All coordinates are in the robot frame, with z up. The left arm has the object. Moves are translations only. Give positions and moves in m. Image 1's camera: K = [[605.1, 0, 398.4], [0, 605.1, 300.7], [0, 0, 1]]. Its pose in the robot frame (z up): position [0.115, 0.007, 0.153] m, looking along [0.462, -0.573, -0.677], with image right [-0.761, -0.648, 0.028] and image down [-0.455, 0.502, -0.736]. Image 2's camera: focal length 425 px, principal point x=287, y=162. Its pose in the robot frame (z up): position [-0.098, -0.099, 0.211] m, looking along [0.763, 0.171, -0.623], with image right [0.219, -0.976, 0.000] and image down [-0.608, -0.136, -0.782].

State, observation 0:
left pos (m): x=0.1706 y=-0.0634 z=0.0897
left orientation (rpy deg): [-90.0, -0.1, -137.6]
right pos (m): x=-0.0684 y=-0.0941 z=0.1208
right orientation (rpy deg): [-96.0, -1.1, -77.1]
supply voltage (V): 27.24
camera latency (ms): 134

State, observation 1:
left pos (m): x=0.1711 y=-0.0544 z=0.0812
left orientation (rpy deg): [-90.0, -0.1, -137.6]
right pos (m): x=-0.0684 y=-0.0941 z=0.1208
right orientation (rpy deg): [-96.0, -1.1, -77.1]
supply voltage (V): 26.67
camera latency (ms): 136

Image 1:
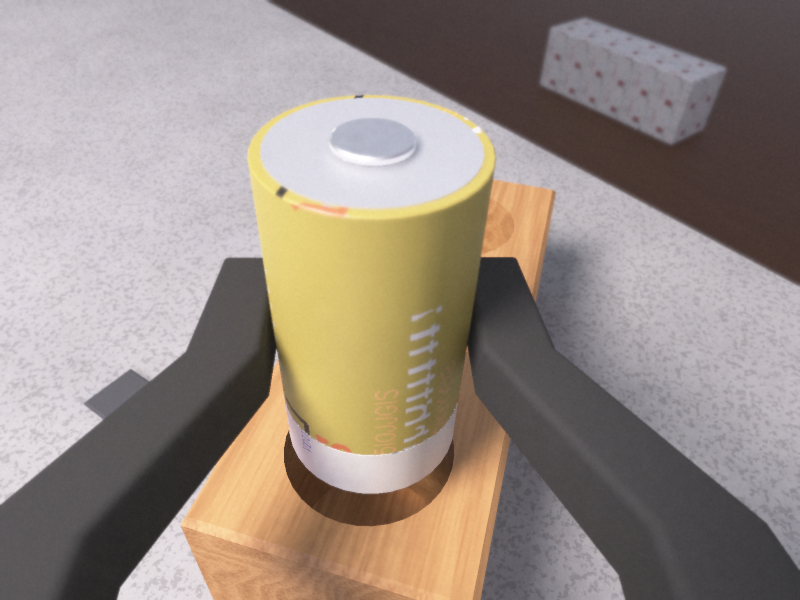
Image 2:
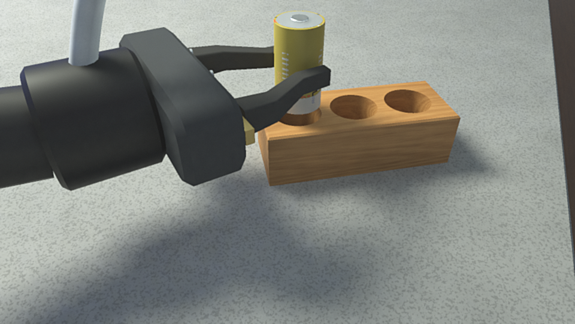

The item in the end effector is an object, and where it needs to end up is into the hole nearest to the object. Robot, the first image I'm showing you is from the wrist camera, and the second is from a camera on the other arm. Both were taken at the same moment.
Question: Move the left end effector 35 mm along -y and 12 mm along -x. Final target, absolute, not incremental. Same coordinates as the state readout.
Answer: x=0.1591 y=-0.0894 z=0.0812
